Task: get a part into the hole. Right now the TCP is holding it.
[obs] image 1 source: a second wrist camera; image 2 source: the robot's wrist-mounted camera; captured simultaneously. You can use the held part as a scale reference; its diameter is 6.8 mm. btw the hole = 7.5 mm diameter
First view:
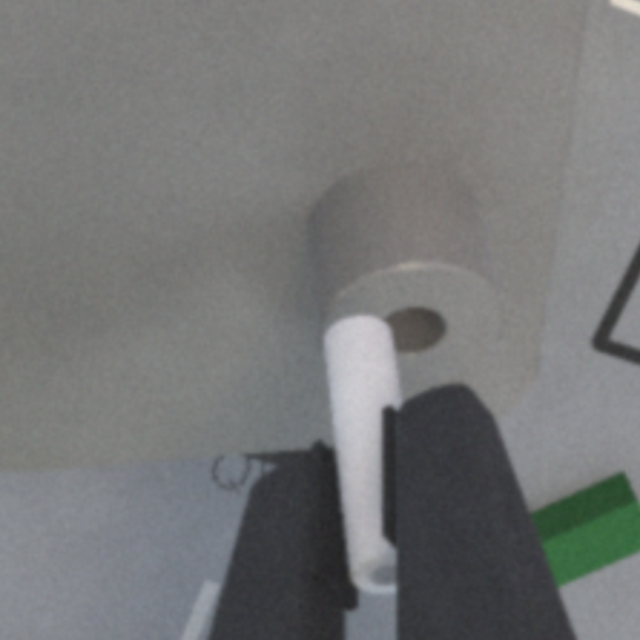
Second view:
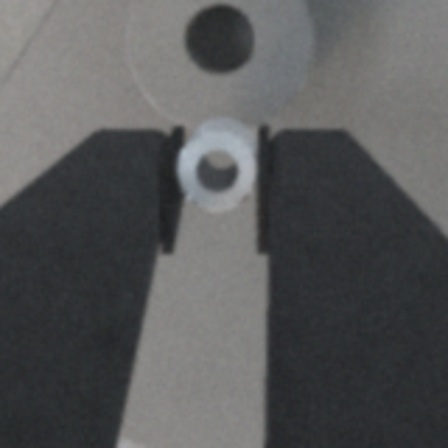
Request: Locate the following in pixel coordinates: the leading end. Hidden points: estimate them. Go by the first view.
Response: (358, 338)
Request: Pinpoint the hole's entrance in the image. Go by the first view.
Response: (411, 332)
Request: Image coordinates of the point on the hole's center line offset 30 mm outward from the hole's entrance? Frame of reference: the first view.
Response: (449, 564)
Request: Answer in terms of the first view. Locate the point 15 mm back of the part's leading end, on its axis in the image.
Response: (373, 461)
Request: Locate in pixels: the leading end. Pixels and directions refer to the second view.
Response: (222, 150)
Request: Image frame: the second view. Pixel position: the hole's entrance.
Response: (220, 39)
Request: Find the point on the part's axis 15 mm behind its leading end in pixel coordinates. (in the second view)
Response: (219, 160)
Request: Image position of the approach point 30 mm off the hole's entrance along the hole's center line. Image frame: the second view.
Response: (206, 45)
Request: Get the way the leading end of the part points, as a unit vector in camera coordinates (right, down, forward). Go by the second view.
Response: [-0.04, -0.02, 1.00]
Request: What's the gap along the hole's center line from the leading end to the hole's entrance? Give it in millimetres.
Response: 8 mm
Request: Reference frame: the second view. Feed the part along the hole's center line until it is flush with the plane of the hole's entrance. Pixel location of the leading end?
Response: (225, 143)
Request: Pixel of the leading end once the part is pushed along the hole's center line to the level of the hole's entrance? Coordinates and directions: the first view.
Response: (349, 278)
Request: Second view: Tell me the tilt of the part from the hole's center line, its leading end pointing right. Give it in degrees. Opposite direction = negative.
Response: -1
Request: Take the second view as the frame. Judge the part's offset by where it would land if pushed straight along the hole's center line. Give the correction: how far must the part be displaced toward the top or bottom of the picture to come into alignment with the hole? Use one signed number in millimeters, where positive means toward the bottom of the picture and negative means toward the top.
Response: -11 mm
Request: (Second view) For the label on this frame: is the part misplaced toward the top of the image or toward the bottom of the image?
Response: Bottom
